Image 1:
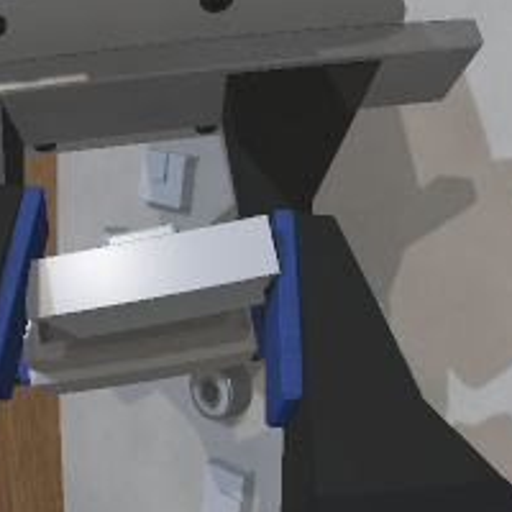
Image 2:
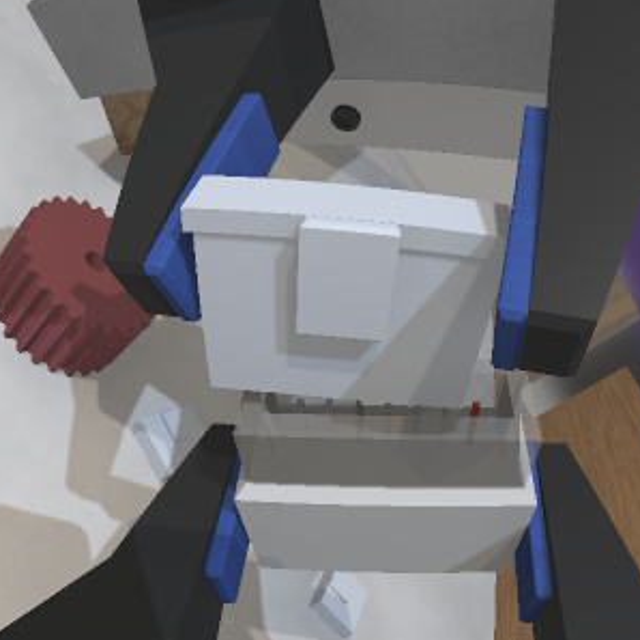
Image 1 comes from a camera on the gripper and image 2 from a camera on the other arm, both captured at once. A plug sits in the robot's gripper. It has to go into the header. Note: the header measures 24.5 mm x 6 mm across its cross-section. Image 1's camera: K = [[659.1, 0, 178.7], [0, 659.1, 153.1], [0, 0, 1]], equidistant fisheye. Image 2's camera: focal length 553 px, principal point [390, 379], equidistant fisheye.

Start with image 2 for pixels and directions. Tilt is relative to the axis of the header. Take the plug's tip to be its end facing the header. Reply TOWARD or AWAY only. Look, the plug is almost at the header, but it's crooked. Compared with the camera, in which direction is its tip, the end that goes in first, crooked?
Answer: TOWARD
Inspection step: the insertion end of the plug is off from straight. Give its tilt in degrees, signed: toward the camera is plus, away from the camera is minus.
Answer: 2°
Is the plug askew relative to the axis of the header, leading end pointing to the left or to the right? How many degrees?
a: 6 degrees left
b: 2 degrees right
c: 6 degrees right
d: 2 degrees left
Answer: a
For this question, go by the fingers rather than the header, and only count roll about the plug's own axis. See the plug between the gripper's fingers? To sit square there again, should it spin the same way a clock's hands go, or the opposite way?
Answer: It should spin the same way as a clock's hands, by 15°.
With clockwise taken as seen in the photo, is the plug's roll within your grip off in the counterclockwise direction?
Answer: Yes
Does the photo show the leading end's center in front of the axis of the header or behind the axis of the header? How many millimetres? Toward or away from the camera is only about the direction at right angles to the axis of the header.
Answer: 0 mm
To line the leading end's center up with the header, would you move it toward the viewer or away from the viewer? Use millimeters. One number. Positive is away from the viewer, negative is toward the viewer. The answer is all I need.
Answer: 0
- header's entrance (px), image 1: [130, 307]
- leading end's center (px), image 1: [168, 300]
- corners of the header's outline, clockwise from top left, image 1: [34, 299], [219, 269], [228, 313], [40, 344]
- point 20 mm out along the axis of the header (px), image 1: [113, 266]
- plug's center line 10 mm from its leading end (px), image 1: [158, 285]
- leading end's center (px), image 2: [337, 380]
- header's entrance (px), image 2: [388, 392]
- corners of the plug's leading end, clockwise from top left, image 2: [223, 350], [456, 371], [460, 411], [211, 388]
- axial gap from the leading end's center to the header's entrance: 1 mm
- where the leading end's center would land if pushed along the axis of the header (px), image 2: [338, 389]
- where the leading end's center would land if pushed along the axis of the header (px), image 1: [169, 303]
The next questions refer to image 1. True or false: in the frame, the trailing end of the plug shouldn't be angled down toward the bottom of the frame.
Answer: True
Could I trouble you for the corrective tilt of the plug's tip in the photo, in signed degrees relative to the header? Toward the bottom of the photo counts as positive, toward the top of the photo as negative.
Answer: +3°
